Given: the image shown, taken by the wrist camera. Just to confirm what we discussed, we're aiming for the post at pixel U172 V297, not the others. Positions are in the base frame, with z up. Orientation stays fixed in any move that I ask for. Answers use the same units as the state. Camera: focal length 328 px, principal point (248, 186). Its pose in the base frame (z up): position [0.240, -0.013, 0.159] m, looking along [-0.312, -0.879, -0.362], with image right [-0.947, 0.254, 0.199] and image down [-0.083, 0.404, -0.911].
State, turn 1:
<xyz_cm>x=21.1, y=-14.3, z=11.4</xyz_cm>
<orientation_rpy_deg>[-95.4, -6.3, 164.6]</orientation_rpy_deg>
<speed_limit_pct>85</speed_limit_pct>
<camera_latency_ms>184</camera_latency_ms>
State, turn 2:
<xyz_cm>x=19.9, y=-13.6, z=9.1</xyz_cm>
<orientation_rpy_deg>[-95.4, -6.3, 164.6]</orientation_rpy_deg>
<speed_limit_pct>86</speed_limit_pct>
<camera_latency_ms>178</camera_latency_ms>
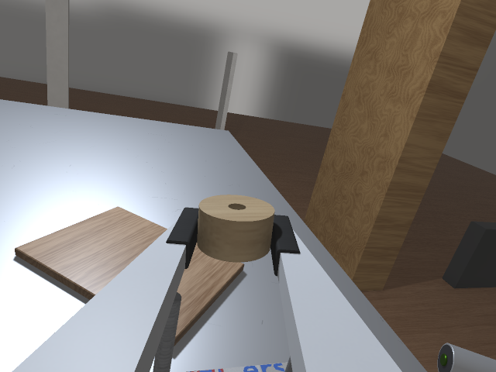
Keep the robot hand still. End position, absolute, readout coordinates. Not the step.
x=19.9, y=-13.6, z=9.1
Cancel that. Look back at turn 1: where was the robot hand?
x=21.1, y=-14.3, z=11.4
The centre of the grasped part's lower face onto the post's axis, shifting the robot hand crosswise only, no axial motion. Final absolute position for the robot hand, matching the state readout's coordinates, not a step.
x=22.4, y=-11.8, z=9.1
